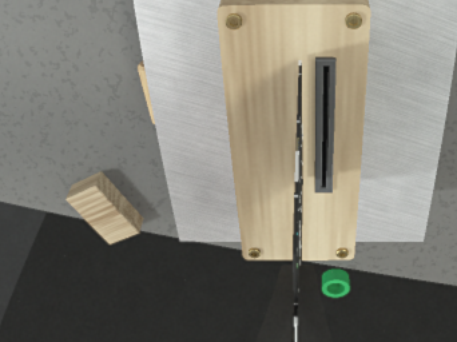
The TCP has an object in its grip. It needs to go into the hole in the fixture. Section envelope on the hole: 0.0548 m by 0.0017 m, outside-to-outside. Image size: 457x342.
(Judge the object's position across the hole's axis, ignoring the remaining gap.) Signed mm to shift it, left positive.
-8.6 mm
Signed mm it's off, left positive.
8.6 mm
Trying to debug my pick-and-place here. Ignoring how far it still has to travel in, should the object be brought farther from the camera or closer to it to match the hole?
Farther
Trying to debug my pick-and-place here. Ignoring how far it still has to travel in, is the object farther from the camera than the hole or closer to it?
Closer
